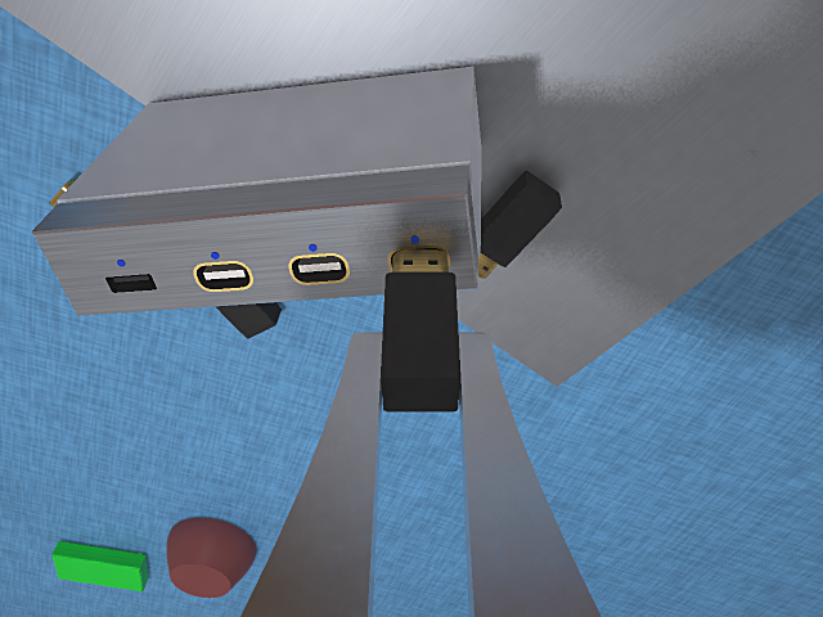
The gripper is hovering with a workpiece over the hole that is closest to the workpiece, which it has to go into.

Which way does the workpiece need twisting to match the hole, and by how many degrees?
Counterclockwise, 8°

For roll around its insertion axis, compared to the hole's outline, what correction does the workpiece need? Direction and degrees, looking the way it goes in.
Counterclockwise 8°

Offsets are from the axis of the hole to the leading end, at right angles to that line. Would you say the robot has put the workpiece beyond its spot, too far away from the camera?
No

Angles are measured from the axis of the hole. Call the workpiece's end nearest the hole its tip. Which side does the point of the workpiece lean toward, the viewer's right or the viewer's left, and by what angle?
The viewer's left, 5°

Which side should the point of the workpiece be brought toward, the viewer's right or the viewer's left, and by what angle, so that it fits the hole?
The viewer's right, 5°

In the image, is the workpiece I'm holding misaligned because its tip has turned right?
No

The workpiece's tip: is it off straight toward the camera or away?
Toward, by 7°.
